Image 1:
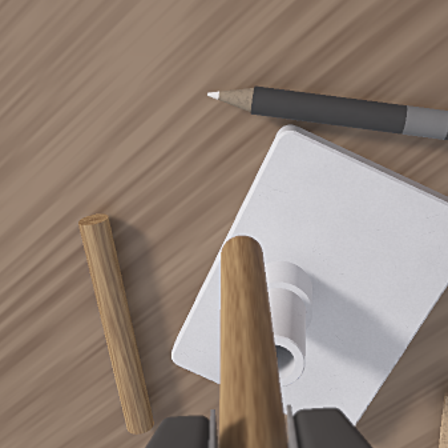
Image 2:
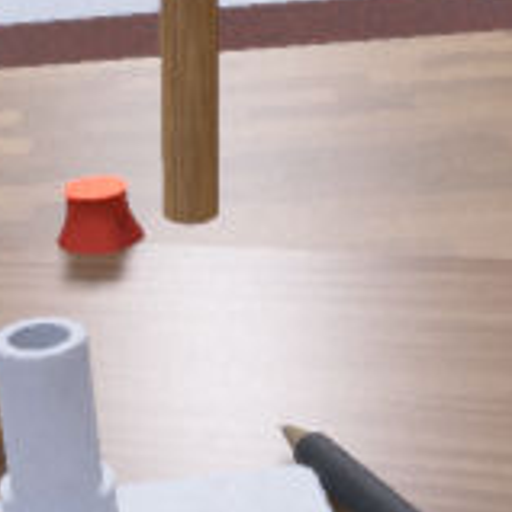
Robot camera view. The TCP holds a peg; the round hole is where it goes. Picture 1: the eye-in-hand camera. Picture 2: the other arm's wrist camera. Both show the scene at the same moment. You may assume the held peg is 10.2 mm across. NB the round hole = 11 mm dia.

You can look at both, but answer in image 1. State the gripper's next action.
Tilt the peg's back end 6 deg left, pivoting on its tip. Move the peg 12.1 mm right and 35.3 mm away from the camera. Then guide it straight in.

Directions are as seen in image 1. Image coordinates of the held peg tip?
[241, 254]

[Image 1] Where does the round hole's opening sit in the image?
[274, 362]

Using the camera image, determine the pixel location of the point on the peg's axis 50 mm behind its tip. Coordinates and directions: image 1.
[248, 368]

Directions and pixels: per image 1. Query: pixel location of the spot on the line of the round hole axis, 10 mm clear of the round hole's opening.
[272, 383]

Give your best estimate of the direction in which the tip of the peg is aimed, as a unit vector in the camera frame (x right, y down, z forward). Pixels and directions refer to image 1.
[0.02, -0.36, 0.93]

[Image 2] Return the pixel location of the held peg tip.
[190, 212]

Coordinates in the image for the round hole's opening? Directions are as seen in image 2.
[39, 336]

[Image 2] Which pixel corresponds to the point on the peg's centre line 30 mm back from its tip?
[189, 58]

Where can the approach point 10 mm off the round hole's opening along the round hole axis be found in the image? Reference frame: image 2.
[32, 282]

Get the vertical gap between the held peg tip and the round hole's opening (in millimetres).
10.9 mm

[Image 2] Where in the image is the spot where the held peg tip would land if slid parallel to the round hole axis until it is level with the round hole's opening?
[195, 267]

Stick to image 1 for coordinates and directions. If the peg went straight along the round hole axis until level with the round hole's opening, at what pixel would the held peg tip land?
[245, 237]

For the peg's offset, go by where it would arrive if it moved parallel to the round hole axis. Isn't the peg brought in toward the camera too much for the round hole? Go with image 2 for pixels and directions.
No
